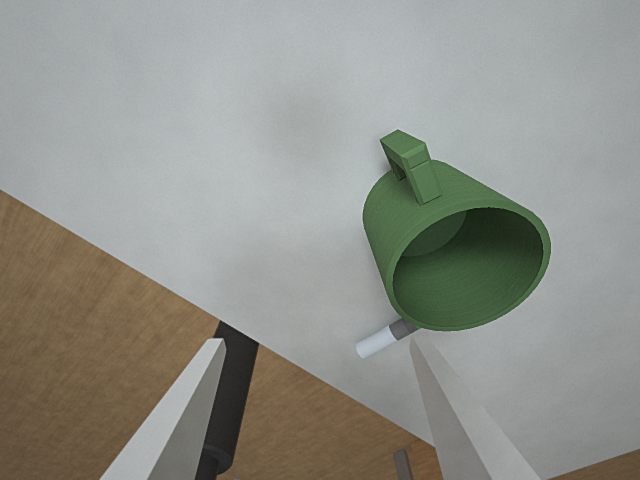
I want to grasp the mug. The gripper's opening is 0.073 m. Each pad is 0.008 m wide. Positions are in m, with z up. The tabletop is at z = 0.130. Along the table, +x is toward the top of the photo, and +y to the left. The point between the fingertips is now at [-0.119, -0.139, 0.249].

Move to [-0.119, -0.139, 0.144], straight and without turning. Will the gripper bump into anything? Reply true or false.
true

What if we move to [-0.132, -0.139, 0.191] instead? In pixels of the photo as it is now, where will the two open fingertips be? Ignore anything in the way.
[257, 280] and [377, 279]

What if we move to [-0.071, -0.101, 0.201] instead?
[155, 186] and [314, 185]
